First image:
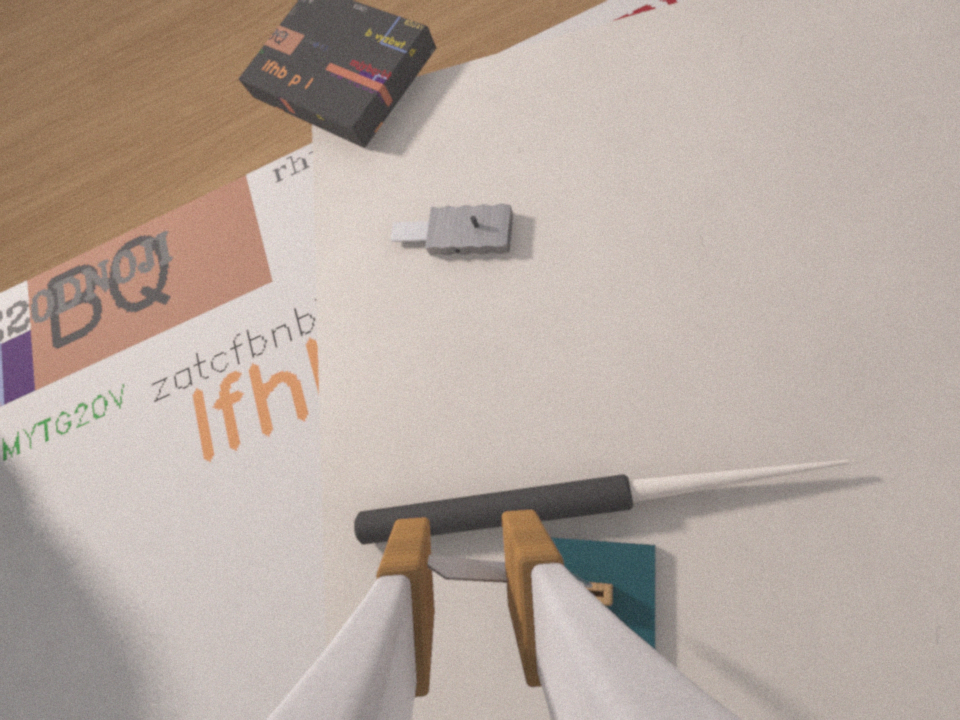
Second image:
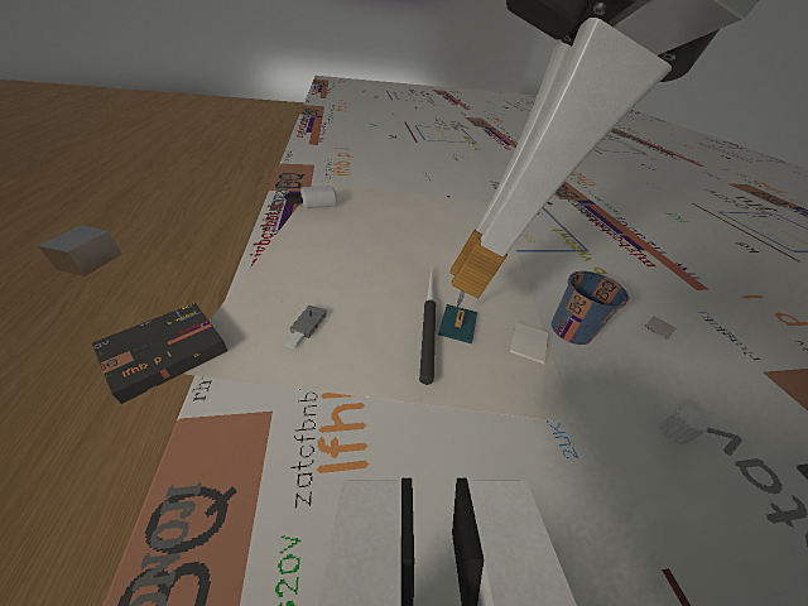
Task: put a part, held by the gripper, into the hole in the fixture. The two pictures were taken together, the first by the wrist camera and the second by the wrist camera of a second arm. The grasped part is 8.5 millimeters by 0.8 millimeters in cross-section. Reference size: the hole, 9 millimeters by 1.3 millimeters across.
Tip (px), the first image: [576, 577]
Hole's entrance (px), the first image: [584, 592]
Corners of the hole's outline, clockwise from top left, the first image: [565, 588], [604, 591], [603, 597], [565, 593]
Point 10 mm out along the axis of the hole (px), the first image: [580, 593]
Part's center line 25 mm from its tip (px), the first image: [517, 572]
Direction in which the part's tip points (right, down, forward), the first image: [0.58, 0.29, 0.76]
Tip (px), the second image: [458, 305]
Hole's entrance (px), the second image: [460, 315]
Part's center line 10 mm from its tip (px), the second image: [460, 298]
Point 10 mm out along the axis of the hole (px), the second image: [463, 305]
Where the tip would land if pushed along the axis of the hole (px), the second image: [455, 315]
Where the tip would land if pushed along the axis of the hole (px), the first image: [580, 577]

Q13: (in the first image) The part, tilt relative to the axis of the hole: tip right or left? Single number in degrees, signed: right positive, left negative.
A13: 21

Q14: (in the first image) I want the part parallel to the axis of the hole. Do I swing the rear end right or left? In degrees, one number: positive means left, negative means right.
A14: -21

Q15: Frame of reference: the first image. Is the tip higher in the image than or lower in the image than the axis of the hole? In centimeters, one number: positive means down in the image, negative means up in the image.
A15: -0.35

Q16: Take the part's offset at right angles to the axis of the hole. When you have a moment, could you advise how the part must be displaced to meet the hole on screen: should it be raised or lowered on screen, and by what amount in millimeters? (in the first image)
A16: Lowered, 3.5 mm

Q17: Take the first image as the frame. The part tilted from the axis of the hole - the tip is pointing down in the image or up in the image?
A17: Down

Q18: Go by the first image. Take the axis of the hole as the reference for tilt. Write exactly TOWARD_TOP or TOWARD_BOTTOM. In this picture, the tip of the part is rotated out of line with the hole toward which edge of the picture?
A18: TOWARD_BOTTOM

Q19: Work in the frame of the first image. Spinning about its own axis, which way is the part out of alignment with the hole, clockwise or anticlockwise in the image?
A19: It's out clockwise.

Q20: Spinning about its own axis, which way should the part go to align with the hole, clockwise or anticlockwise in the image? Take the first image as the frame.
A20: It should go anticlockwise.

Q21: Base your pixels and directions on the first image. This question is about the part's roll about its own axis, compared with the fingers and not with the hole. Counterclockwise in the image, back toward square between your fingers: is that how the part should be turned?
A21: Yes
